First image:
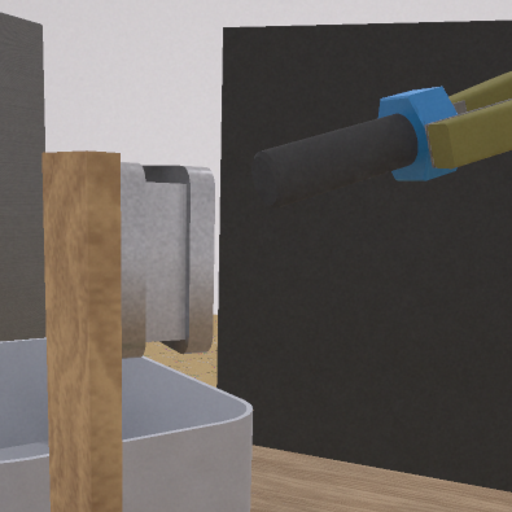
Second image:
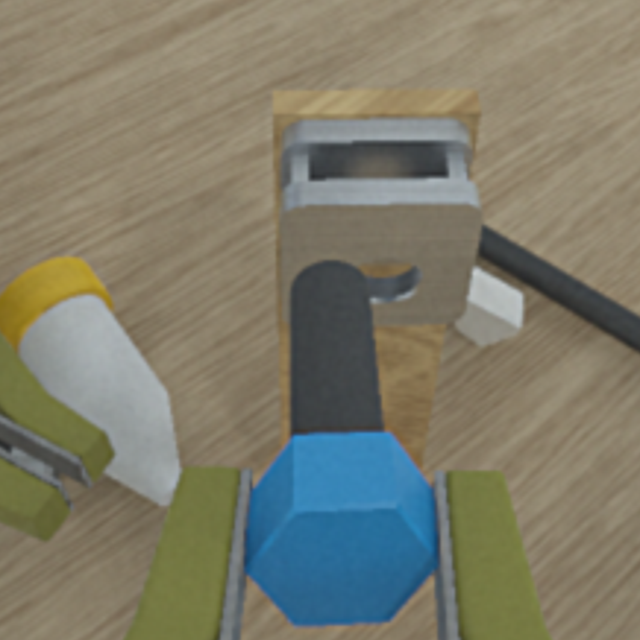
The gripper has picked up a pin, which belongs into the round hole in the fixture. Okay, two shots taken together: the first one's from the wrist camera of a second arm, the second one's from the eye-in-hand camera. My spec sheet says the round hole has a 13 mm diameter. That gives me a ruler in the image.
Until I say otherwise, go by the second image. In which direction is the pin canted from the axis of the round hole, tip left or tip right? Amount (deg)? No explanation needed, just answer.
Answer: Left, 2°

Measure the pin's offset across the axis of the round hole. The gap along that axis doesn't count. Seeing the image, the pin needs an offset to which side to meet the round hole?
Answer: The right

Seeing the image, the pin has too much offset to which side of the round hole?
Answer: The left

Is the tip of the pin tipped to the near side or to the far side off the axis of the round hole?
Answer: Far side

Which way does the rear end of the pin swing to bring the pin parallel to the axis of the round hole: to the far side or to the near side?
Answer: Far side

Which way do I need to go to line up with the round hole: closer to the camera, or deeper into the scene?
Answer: Deeper into the scene.

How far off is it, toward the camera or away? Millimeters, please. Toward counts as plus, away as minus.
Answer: +21.3 mm

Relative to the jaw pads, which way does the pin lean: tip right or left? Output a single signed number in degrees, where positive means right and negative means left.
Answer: -4
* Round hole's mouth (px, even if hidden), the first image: (180, 272)
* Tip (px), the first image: (264, 181)
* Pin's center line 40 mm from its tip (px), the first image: (408, 137)
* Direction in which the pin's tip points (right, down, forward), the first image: [-0.80, 0.35, -0.48]
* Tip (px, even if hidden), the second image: (329, 288)
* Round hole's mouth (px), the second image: (385, 281)
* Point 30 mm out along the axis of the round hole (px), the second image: (396, 444)
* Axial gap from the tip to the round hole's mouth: 14.5 mm
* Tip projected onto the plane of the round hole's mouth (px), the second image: (327, 212)
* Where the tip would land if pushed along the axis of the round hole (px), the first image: (199, 177)

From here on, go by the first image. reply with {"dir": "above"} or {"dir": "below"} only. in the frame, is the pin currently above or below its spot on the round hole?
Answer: {"dir": "above"}

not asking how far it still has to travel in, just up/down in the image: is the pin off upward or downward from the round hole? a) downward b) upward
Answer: b
